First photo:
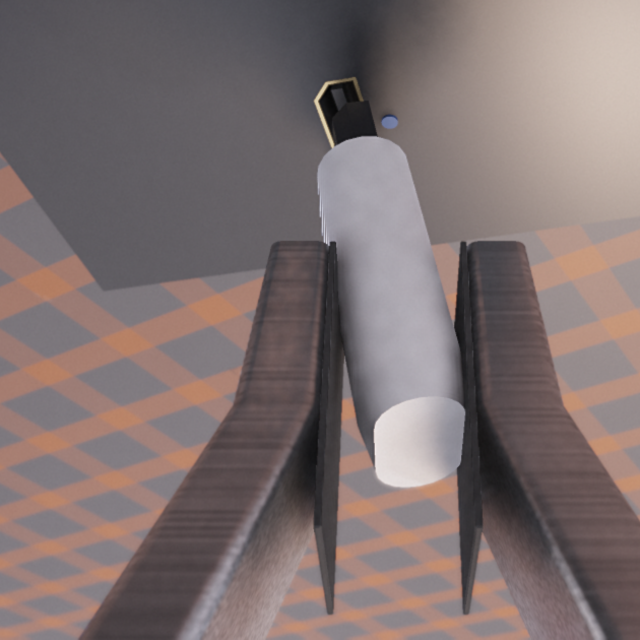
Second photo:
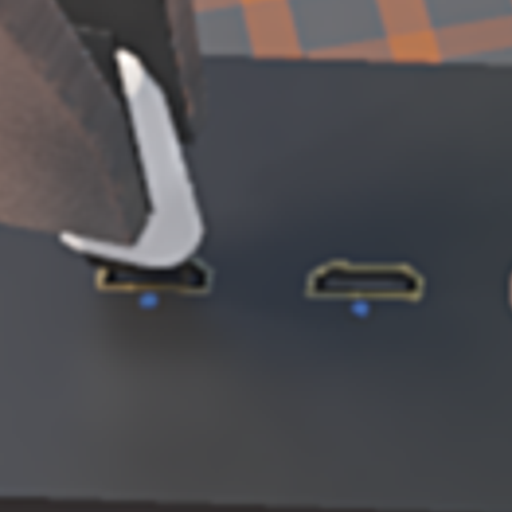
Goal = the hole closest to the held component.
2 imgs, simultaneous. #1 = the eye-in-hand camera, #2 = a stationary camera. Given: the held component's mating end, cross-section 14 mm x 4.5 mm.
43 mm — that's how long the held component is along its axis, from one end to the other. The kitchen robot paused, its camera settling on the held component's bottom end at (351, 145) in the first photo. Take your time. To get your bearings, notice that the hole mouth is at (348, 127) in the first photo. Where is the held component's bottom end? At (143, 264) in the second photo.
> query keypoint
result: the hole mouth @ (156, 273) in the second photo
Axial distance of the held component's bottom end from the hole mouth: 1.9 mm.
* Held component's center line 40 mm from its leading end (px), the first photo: (413, 415)
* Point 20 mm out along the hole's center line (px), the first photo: (342, 251)
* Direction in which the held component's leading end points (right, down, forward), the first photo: [-0.18, -0.73, 0.66]
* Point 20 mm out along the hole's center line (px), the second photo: (131, 169)
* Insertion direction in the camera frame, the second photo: [-0.01, 0.64, 0.77]
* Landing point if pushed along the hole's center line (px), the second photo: (145, 274)
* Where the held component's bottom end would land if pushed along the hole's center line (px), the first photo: (352, 134)
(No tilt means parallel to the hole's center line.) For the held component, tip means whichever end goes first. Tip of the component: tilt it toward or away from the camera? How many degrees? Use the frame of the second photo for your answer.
Toward, 10.3°
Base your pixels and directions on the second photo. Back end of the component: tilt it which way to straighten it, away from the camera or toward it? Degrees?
Away from the camera, 10.3°
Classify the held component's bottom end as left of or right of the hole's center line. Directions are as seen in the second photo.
Left
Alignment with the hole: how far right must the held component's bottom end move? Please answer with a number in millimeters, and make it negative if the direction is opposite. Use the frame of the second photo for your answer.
1.4
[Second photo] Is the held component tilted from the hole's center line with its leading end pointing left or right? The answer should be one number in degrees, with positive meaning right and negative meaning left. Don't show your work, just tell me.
3.1
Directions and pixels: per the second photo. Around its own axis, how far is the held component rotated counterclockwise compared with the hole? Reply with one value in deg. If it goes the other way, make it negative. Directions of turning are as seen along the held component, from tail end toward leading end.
-12.4
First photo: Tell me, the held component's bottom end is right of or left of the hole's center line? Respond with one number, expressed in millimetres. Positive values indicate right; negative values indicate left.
0.5
